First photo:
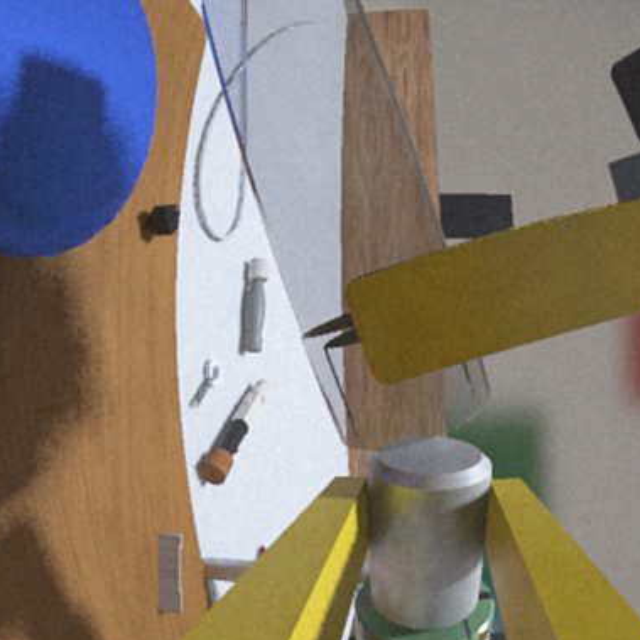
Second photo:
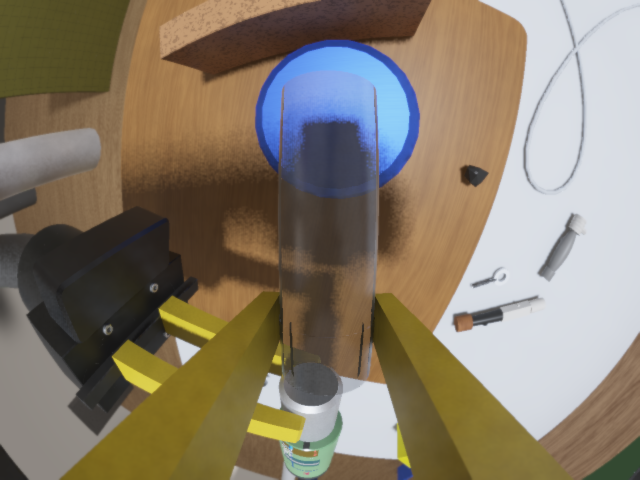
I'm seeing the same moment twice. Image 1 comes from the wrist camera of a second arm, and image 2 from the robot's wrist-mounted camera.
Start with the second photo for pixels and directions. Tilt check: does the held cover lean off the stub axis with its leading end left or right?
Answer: right
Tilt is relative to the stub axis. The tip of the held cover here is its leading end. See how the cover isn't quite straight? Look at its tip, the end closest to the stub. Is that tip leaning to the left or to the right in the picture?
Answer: Right
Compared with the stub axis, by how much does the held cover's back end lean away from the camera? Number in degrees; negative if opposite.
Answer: 19
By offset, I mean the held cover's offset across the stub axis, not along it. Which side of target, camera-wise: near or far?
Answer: Far.
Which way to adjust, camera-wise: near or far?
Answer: Near.
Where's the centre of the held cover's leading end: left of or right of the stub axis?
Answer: right
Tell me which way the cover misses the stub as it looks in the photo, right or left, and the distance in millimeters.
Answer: Right, 4.9 millimeters
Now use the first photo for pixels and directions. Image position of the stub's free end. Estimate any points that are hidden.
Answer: (429, 453)
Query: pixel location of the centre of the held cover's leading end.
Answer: (414, 411)
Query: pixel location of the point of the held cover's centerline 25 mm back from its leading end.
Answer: (373, 289)
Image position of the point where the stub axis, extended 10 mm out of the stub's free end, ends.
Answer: (431, 402)
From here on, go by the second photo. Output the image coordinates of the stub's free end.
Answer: (311, 383)
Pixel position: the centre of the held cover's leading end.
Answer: (325, 368)
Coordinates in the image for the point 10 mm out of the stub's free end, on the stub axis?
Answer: (311, 368)
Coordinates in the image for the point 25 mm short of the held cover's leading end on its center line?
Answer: (327, 304)
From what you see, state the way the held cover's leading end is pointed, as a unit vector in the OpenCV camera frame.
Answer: [-0.01, 0.99, 0.11]
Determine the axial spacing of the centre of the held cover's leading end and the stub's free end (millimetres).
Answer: 6.9
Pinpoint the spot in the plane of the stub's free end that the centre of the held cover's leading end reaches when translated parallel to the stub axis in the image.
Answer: (324, 378)
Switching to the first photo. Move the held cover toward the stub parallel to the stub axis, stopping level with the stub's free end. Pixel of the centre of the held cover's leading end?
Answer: (413, 444)
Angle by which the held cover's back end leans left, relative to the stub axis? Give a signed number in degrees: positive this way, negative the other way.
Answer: 18
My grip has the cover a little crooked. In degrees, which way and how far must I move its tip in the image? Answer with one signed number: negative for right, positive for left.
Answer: 18°
